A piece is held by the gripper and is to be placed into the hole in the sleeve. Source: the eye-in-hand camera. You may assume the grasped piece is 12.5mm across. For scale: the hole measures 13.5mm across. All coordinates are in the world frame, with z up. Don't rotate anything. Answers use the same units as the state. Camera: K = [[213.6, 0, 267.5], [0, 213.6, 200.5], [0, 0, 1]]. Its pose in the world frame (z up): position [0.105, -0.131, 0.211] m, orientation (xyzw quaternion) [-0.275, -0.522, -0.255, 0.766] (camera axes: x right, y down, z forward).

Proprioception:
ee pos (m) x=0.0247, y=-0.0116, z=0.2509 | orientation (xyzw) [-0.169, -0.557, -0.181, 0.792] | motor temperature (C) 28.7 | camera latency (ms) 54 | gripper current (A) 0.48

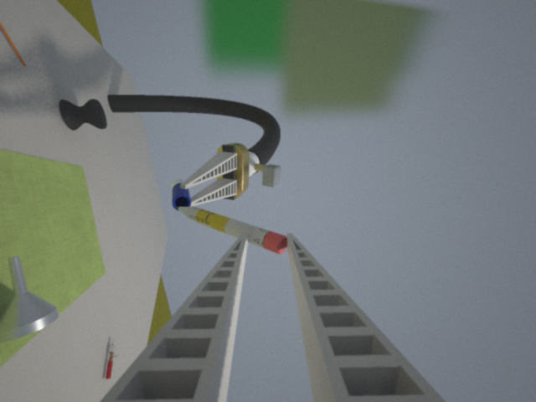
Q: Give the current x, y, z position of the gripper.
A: x=0.0247, y=-0.0116, z=0.2509
